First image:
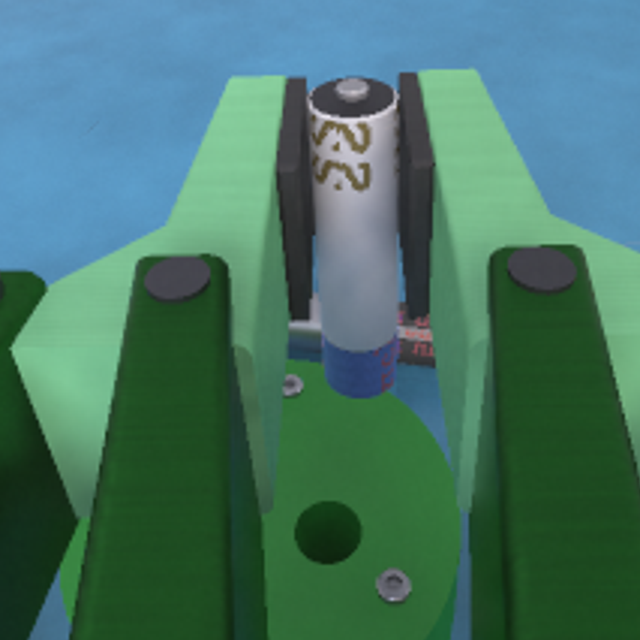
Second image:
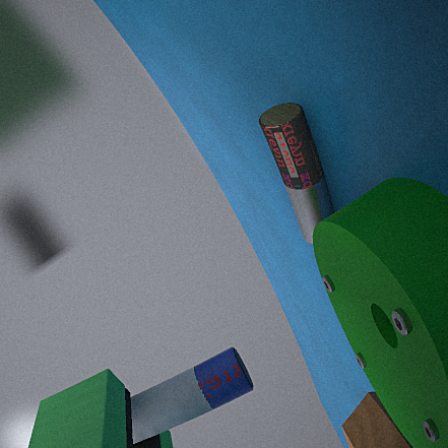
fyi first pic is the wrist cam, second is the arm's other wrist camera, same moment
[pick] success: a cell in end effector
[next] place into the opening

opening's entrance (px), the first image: (328,531)
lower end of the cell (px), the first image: (360,371)
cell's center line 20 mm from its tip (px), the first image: (357,263)
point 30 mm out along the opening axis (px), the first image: (318,407)
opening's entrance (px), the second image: (384,326)
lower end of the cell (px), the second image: (244,367)
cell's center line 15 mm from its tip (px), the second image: (183,397)
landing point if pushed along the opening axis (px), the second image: (368,293)
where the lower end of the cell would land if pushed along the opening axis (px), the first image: (364,503)

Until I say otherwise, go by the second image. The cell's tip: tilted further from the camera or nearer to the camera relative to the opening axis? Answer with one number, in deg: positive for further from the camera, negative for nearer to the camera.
0.0

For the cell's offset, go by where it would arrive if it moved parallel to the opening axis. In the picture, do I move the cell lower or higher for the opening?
Move it lower in the picture.
